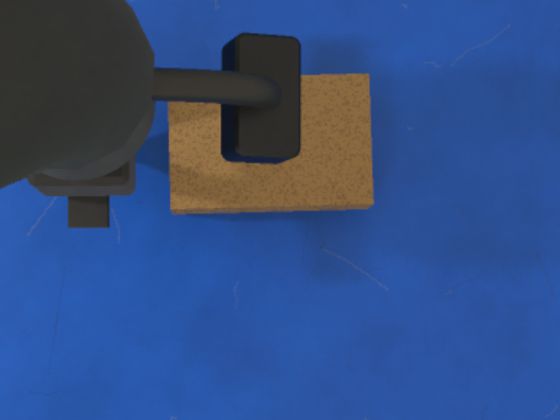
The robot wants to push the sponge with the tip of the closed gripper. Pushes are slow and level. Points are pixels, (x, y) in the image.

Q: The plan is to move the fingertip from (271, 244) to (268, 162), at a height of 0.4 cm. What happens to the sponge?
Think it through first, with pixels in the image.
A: In the image, it goes mostly up.
The center of mass is at (269, 144).
The push's line passes through the center of mass.
Pushing up, through the center of mass, slides it with almost no turn.
Answer: It slides along with almost no turn.
